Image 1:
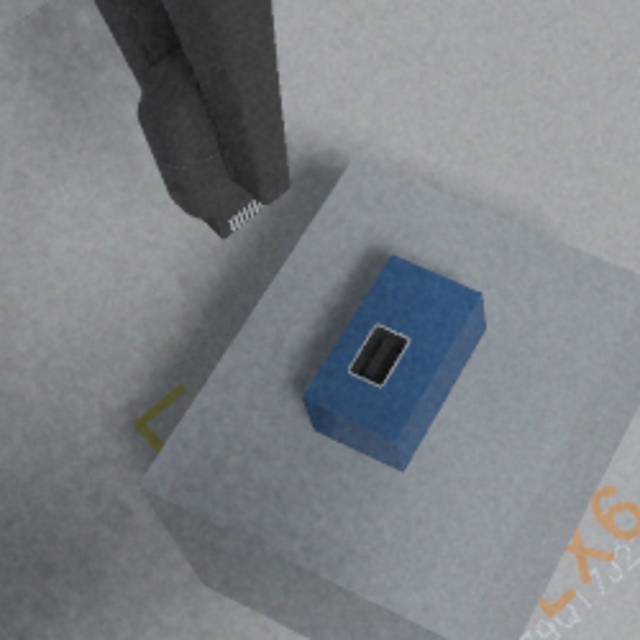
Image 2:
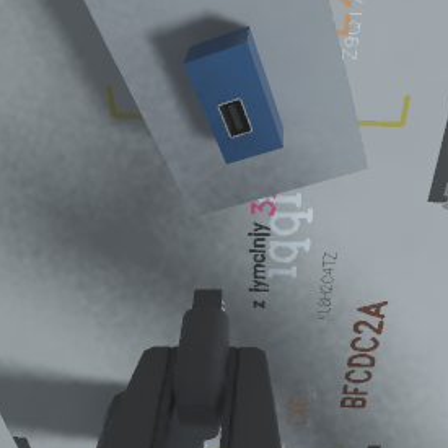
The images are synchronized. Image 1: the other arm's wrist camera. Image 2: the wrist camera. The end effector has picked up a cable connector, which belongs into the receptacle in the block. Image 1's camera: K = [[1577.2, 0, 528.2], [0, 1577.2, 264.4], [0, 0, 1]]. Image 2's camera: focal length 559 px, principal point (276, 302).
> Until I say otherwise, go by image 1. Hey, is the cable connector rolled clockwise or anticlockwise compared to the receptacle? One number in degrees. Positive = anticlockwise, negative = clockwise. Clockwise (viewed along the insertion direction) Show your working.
Across its tip, its midline runs from (209, 227) to (262, 184)
Matched to the receptacle, that would run from (217, 233) to (254, 179)
So it's rolled about 18° clockwise
So: -18
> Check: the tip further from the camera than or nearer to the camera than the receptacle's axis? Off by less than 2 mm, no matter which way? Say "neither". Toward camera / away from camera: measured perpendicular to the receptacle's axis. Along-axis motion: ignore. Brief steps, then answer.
Image 1: tip at (236, 205), receptacle at (379, 355)
Image 2: tip at (210, 304), receptacle at (235, 118)
Let g be the gap along the axis, d the offset away from image 1's camera, and s the offset to the right in image 1
s ≈ -15.8 mm
In image 1 it looks 27.7 mm out along the axis: 0.46 g + 0.89 d + 0.05 s = 27.7
In image 2 it looks 45.1 mm out along the axis: 0.42 g - 0.25 d - 0.88 s = 45.1
Solving: g = 71.4 mm, d = -4.9 mm
So: Nearer
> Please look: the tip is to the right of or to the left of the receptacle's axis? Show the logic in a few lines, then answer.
Tip at (236, 205), receptacle at (379, 355)
Gap along the axis ≈ 72.1 mm
Pushed straight in, it lands at (307, 402)
Its miss has a component of 81.9 px to the left
Scale that way ≈ 5.18 px/mm
Offset = 81.9 / 5.18 = 15.8 mm
So: Left
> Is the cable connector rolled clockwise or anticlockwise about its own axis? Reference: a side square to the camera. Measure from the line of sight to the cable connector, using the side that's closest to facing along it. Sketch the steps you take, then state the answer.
Across its tip, its midline runs from (209, 227) to (262, 184)
Square to the camera, that would run from (202, 216) to (269, 194)
So it's rolled about 24° anticlockwise
So: Anticlockwise
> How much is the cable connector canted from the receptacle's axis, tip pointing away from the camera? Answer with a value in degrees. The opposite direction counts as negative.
1
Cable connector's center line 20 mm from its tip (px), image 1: (211, 134)
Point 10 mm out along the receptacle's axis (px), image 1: (373, 332)
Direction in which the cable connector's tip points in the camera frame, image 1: [0.01, 0.48, 0.88]
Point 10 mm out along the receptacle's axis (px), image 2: (233, 132)
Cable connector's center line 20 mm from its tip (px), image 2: (204, 364)
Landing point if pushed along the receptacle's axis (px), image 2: (230, 163)
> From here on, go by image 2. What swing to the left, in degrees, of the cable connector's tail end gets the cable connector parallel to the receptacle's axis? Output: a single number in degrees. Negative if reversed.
2
